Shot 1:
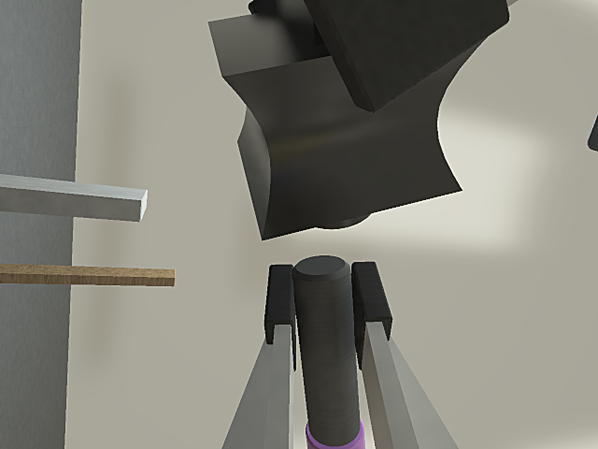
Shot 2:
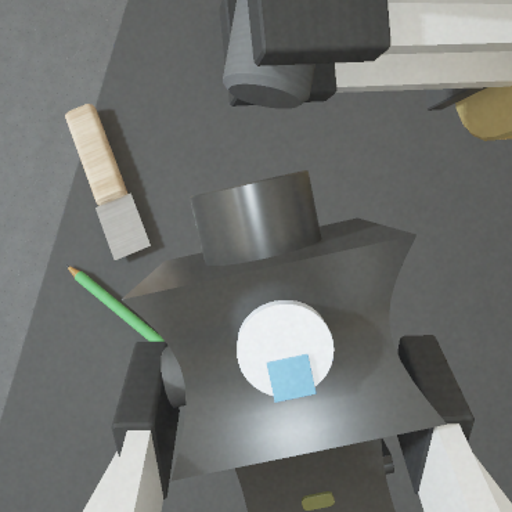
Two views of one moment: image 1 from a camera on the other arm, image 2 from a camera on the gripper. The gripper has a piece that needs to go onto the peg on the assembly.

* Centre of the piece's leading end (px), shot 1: (333,203)
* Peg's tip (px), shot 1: (320,264)
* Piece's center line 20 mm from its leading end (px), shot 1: (329,138)
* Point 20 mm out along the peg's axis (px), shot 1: (314,198)
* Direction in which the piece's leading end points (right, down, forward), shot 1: [0.11, 0.76, 0.64]
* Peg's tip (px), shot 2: (264,97)
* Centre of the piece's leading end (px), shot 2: (248,183)
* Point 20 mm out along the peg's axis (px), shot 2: (246,196)
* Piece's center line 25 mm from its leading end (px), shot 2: (275,307)
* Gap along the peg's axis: 17.8 mm
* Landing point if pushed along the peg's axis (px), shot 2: (265,89)
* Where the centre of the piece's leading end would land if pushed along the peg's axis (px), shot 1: (337,261)
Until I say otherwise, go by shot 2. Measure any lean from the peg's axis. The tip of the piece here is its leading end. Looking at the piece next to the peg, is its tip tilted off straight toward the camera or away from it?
Its tip is tilted off toward the camera.
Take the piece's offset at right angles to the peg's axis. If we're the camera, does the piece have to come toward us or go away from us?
away from us
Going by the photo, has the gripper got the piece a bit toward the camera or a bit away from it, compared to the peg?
A bit toward the camera, 5.4 mm.
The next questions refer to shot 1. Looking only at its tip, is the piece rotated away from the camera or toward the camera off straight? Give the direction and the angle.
Away from the camera, 24°
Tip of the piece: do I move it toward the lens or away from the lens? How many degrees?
Toward the lens, 24°
